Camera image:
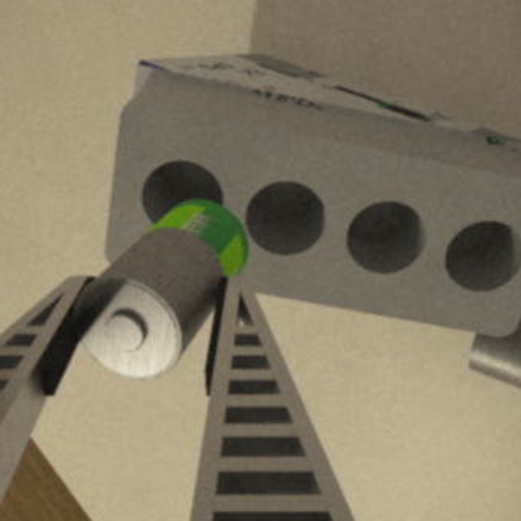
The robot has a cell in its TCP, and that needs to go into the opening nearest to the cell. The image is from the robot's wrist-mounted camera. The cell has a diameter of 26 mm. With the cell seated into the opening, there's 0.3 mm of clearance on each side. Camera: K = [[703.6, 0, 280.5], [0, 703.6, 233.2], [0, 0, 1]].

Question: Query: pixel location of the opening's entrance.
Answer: (182,199)
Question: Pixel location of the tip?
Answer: (205,242)
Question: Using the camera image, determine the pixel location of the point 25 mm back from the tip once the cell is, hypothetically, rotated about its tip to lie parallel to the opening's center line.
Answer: (195,284)
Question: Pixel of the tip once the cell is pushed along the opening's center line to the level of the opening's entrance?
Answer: (214,200)
